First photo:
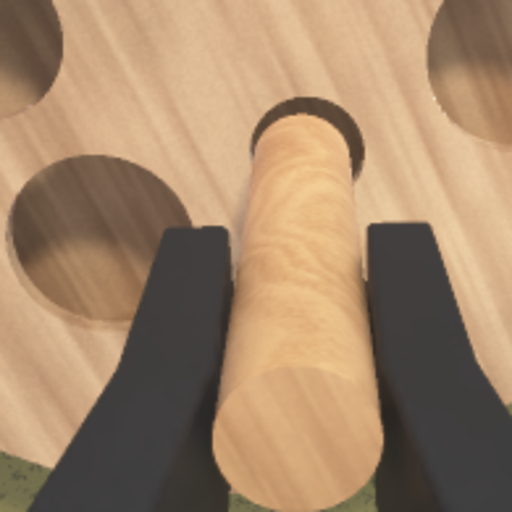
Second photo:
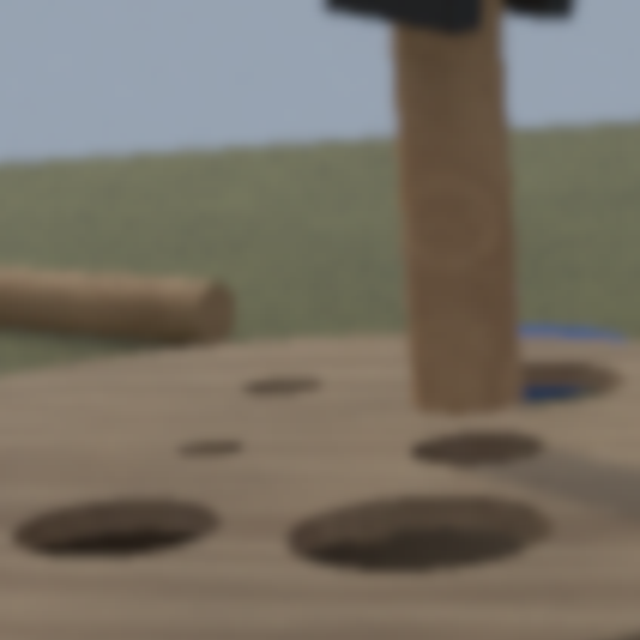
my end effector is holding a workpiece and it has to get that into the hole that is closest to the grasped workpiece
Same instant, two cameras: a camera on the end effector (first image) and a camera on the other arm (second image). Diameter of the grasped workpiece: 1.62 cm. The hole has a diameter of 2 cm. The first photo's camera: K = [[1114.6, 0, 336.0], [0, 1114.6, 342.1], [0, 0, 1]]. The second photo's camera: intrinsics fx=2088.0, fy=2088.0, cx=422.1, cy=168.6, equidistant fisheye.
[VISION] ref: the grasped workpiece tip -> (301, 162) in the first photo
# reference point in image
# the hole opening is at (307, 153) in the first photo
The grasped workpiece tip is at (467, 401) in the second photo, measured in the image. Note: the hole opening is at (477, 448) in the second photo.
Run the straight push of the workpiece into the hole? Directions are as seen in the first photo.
Yes. It's lined up and straight, so guide it straight in.

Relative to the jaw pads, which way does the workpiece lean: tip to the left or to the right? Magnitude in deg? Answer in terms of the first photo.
0.0°
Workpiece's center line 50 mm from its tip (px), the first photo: (300, 277)
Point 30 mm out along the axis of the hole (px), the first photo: (306, 211)
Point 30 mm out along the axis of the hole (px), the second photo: (466, 245)
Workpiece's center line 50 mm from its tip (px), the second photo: (448, 56)
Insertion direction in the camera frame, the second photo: [0.06, 0.99, 0.12]
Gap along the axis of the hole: 7 mm
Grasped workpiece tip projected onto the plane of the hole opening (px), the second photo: (470, 449)
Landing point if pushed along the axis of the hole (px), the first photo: (302, 150)
